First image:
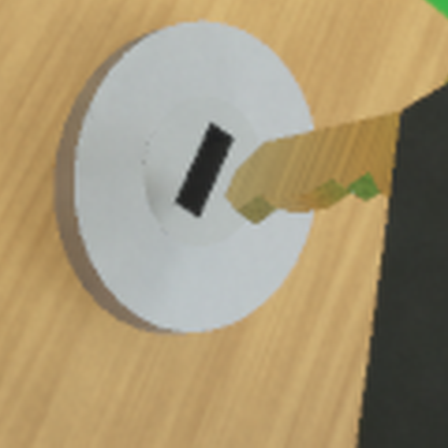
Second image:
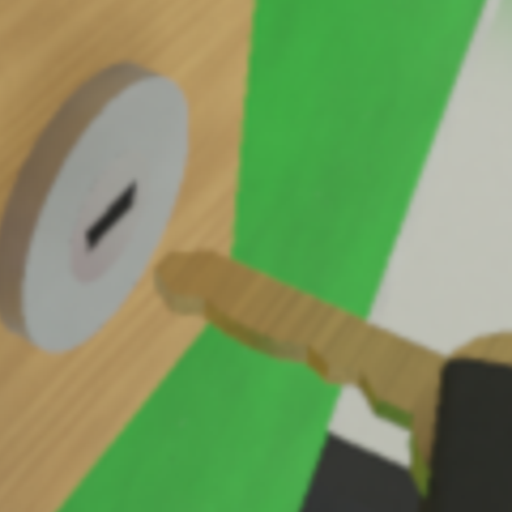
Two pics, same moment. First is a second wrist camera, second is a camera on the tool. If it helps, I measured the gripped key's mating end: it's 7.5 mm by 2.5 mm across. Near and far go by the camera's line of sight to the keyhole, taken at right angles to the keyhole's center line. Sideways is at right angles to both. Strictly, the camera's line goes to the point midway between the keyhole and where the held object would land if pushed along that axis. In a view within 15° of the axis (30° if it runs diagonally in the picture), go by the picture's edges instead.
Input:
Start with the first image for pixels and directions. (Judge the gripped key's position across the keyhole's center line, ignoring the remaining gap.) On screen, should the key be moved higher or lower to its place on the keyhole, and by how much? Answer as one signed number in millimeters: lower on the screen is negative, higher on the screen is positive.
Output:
+2.5 mm
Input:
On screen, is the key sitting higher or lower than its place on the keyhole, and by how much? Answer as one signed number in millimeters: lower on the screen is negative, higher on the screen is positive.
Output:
-2.5 mm
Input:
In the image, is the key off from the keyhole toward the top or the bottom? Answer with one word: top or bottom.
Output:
bottom
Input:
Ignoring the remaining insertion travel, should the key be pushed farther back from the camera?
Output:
Yes.
